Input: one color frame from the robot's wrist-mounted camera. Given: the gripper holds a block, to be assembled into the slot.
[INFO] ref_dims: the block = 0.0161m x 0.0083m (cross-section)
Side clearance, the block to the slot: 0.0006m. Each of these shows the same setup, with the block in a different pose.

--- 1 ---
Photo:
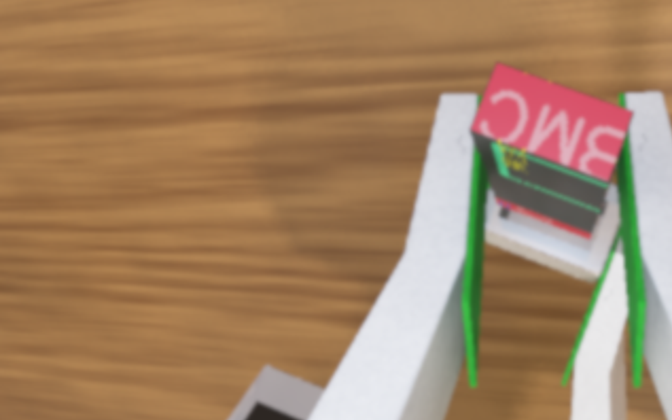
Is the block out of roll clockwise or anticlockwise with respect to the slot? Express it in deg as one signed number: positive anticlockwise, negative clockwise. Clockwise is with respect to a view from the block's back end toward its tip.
0
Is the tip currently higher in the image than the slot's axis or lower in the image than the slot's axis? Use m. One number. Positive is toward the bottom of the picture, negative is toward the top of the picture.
-0.0002
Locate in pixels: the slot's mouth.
(553, 208)
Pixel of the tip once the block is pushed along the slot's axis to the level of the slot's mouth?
(552, 207)

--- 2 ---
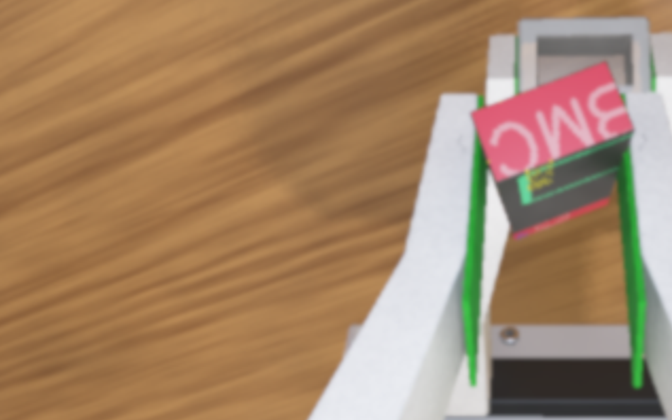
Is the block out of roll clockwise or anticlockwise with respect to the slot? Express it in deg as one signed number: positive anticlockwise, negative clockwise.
21
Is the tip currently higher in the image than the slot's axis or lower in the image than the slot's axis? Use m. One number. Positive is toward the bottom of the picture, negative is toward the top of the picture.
0.0248
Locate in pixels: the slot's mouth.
(584, 60)
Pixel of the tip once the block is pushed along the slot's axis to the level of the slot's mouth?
(551, 201)

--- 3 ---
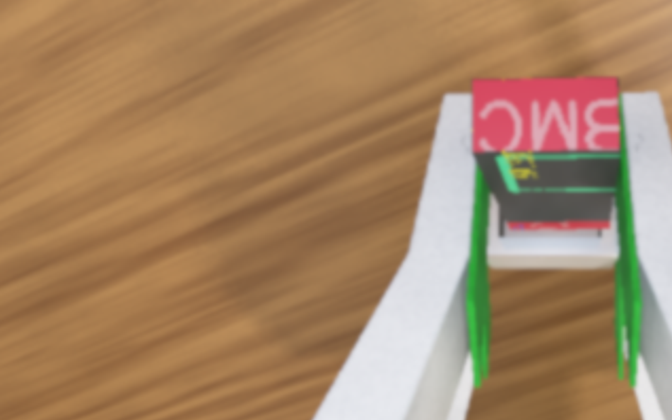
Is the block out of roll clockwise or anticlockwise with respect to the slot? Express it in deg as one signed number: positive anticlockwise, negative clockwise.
0
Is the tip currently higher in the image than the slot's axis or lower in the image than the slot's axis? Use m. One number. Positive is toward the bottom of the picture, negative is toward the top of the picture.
-0.0003
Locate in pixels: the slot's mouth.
(549, 208)
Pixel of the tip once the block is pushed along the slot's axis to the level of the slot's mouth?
(559, 206)

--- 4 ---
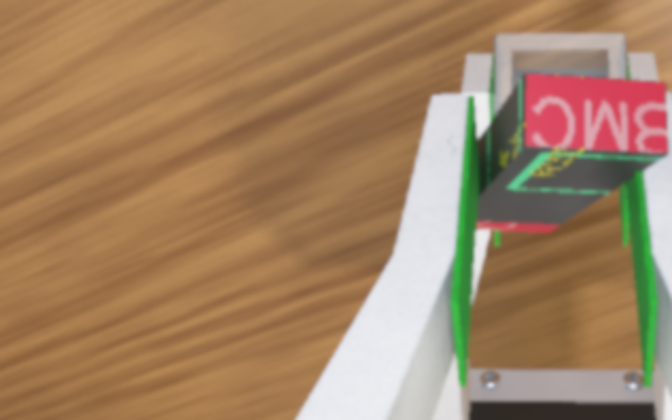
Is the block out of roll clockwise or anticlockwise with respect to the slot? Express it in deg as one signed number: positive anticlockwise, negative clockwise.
-1
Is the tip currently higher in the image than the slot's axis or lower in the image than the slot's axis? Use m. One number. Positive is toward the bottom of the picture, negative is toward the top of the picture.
0.0238
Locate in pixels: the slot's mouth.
(560, 74)
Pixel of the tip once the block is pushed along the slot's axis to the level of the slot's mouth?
(502, 211)

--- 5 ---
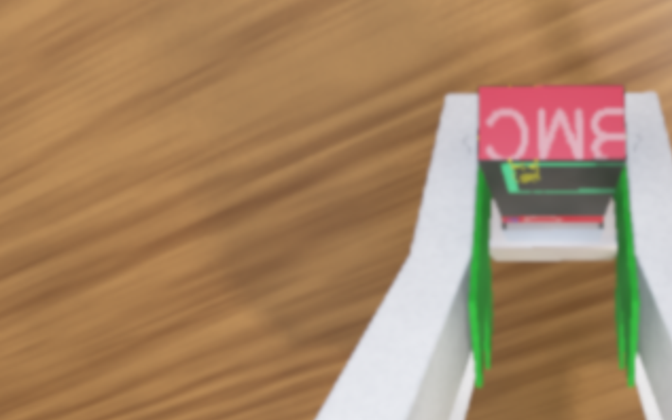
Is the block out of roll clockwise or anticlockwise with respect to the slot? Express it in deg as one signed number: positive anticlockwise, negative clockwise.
0
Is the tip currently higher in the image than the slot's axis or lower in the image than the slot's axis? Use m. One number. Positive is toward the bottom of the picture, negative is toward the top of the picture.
0.0000
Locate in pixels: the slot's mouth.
(552, 201)
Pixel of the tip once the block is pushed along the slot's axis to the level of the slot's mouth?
(552, 201)

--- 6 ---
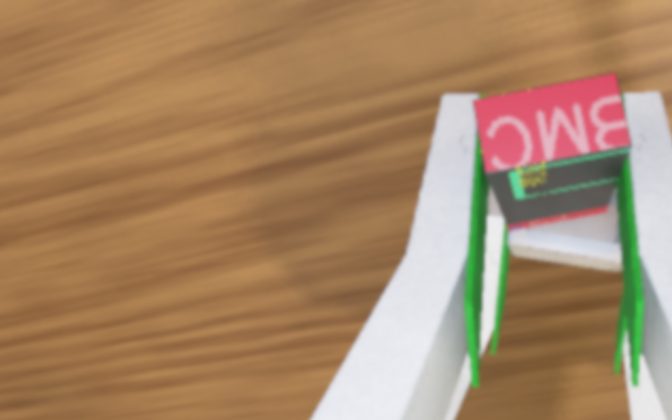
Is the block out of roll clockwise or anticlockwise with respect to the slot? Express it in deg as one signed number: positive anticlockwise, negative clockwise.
19
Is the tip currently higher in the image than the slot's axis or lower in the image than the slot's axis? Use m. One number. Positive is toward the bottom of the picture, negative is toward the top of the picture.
-0.0001
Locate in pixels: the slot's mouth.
(575, 211)
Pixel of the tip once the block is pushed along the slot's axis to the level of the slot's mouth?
(552, 210)

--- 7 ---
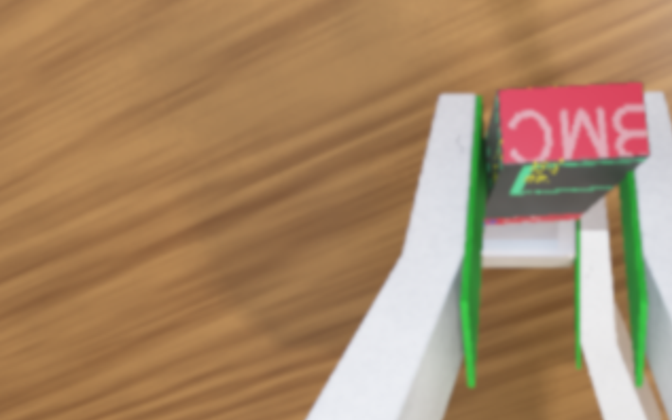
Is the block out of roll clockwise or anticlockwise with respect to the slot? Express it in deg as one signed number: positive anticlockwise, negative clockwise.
4
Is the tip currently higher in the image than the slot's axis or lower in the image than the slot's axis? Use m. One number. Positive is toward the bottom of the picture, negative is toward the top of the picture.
-0.0003
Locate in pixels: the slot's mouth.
(511, 213)
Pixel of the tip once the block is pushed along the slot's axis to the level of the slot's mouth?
(529, 211)
